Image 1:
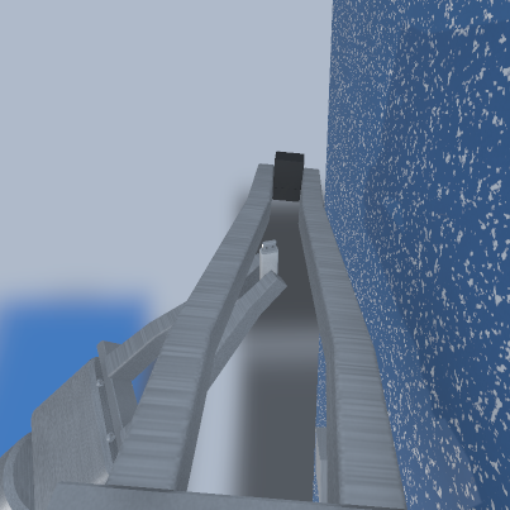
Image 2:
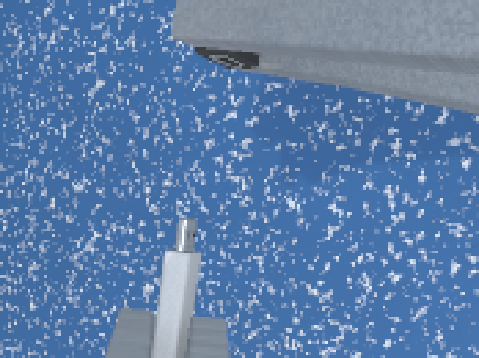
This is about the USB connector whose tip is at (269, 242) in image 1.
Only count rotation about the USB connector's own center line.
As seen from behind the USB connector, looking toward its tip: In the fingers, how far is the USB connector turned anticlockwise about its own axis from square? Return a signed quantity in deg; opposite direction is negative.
17.2

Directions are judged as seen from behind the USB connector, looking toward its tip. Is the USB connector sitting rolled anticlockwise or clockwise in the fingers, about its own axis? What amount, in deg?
Anticlockwise, 17.2°

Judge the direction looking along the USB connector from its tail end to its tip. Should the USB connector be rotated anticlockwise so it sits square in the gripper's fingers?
No

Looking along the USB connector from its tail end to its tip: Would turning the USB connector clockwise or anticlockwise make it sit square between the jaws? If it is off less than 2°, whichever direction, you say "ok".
Clockwise
